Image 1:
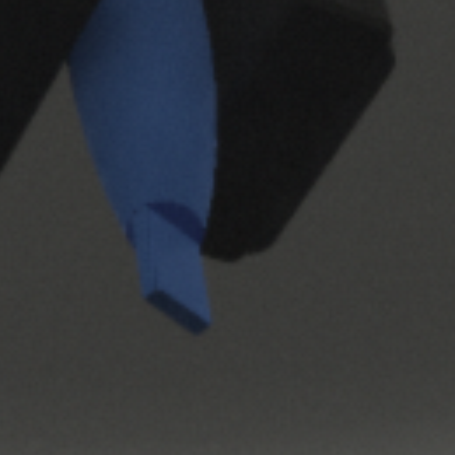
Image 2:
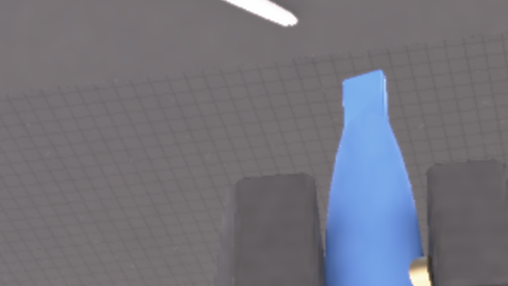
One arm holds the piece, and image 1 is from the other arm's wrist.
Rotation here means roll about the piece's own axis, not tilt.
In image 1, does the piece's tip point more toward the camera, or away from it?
Toward
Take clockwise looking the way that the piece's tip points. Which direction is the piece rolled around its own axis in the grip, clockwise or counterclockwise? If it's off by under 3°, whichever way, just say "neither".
Counterclockwise
